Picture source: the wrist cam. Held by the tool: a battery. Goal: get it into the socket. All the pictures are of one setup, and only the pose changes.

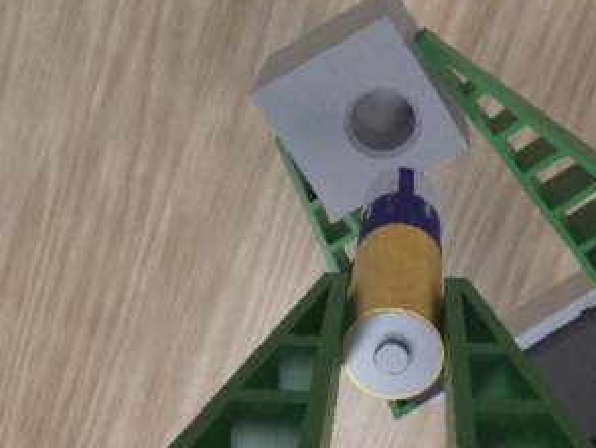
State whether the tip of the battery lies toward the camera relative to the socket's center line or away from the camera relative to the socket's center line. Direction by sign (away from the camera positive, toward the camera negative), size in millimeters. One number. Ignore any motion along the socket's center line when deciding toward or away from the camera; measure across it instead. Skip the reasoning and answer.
-7
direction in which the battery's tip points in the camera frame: [0.01, -0.23, 0.97]

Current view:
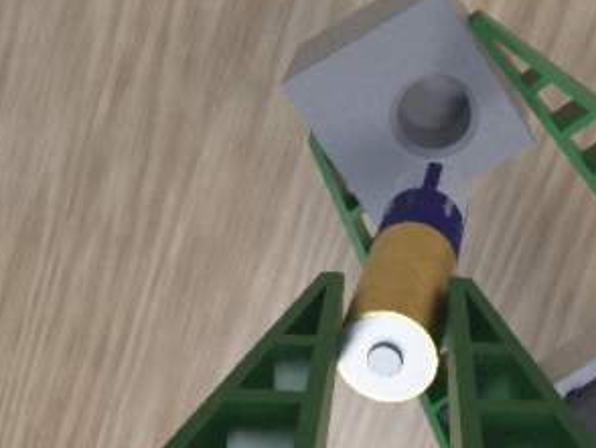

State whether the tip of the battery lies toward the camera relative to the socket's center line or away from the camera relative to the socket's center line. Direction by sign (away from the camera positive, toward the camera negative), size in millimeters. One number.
+9
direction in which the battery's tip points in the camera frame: [0.14, -0.27, 0.95]

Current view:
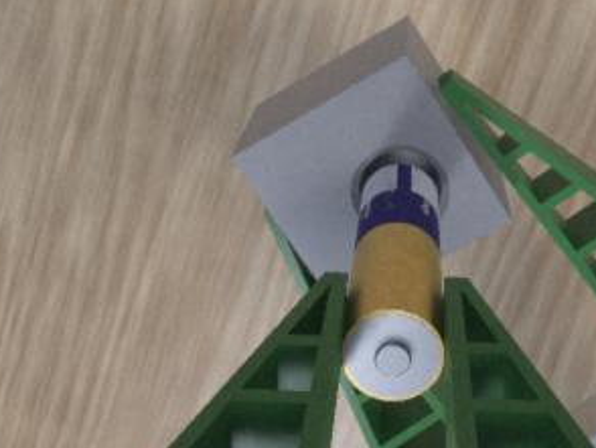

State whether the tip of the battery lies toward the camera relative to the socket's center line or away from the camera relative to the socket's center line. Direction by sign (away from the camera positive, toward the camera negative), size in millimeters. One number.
0
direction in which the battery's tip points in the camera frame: [0.00, -0.25, 0.97]

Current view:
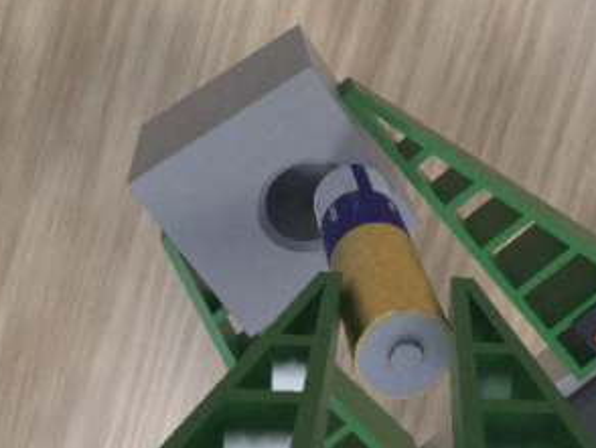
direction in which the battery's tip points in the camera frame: [-0.21, -0.25, 0.94]

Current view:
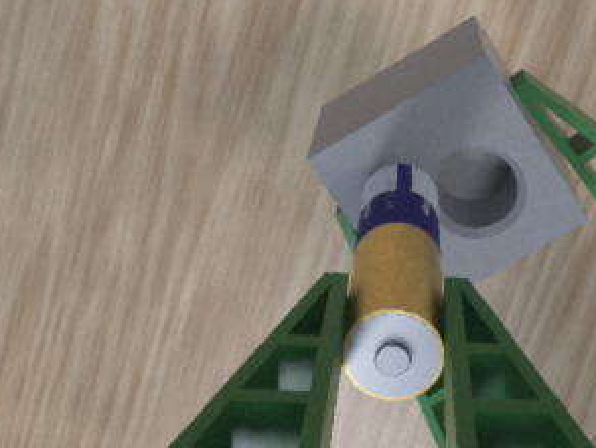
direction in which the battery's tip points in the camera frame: [0.00, -0.25, 0.97]

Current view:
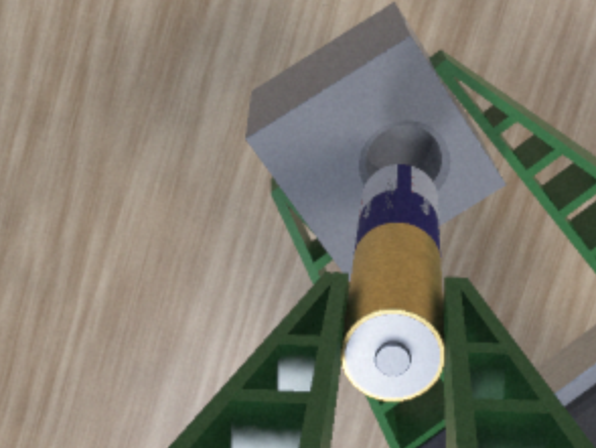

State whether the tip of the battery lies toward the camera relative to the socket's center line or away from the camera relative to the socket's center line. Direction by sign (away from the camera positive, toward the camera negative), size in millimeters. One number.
-2
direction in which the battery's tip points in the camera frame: [0.00, -0.25, 0.97]

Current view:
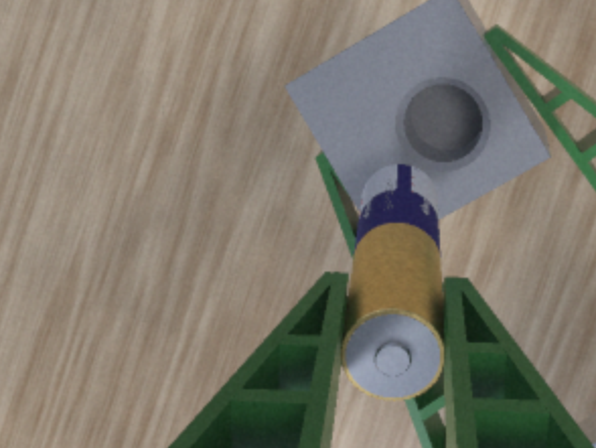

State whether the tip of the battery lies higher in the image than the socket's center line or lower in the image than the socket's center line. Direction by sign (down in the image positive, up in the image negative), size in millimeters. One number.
+15
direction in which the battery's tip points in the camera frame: [0.00, -0.25, 0.97]

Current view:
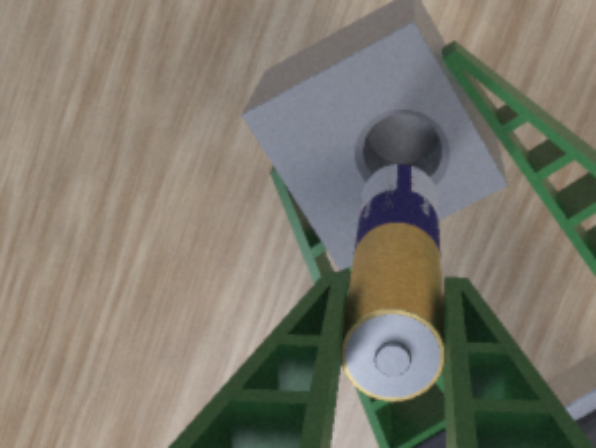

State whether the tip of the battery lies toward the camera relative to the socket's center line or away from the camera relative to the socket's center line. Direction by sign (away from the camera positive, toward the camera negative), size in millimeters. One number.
+5
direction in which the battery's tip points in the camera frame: [0.00, -0.25, 0.97]
